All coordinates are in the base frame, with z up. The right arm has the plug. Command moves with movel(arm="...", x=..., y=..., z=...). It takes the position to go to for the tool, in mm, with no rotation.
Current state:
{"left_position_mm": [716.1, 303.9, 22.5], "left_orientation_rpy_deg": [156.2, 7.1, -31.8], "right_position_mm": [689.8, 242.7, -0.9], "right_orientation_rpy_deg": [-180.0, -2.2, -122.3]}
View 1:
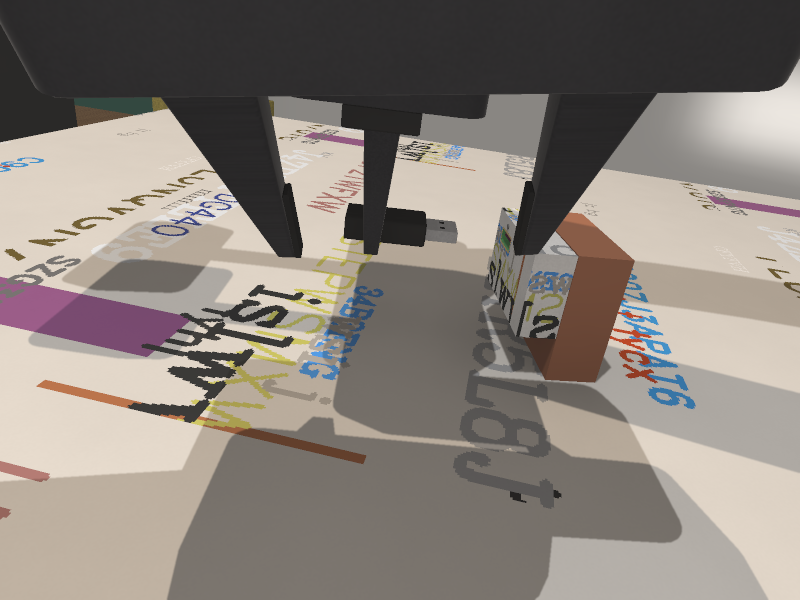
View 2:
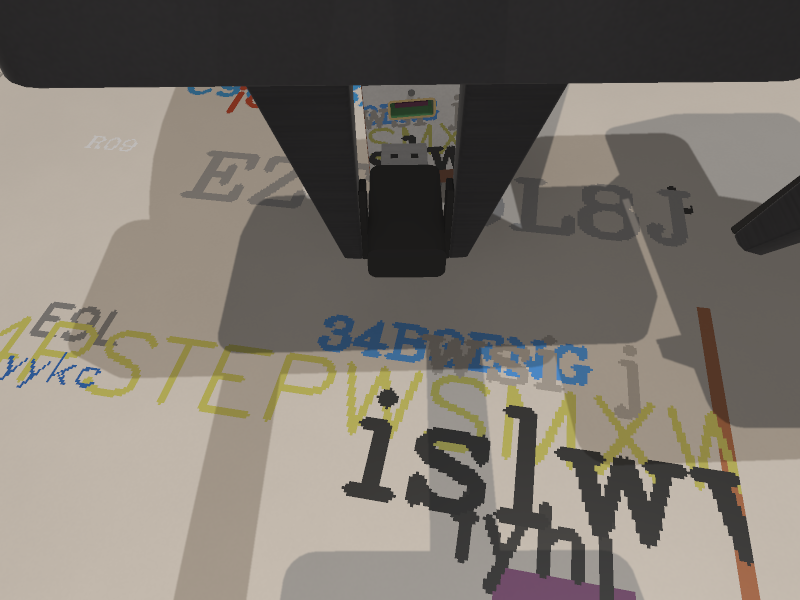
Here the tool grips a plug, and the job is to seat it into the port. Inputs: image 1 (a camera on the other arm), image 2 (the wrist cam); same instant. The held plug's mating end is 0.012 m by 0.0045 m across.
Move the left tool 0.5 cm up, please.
movel(arm="left", x=716.1, y=303.9, z=27.5)
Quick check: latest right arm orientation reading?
[-180.0, -2.2, -122.3]
